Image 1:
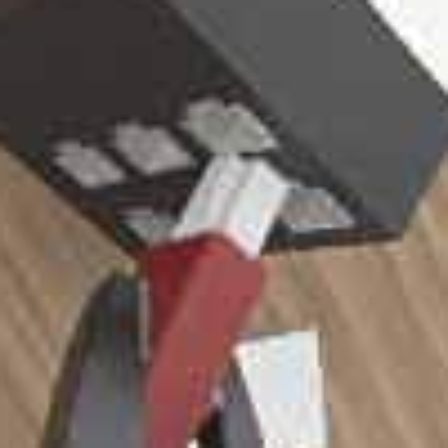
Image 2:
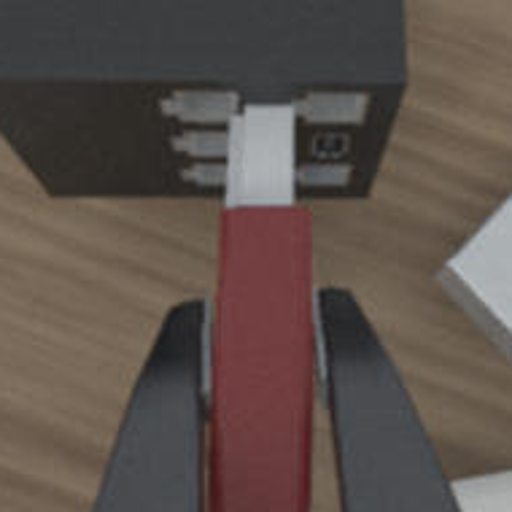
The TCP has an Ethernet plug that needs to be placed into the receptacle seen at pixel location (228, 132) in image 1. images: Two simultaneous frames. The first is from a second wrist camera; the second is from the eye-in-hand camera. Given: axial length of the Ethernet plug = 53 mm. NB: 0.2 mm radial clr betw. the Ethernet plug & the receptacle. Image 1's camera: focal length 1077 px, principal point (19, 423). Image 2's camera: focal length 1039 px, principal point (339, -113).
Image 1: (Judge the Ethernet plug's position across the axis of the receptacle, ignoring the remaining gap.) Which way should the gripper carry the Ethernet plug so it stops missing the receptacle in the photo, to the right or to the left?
It should carry it to the left.

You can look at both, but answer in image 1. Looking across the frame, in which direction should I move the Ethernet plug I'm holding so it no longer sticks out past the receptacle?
To the left.

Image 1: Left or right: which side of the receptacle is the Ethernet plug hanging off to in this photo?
right

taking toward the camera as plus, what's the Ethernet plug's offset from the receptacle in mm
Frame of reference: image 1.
-7.7 mm

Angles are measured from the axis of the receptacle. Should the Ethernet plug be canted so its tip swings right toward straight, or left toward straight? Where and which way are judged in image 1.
Right

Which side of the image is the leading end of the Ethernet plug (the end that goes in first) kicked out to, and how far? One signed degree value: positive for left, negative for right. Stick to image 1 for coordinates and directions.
3°

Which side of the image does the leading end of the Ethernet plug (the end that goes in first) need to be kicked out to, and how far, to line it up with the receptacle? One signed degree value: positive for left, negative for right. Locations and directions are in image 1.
-3°

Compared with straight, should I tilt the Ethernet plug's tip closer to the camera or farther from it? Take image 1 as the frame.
Closer to the camera.
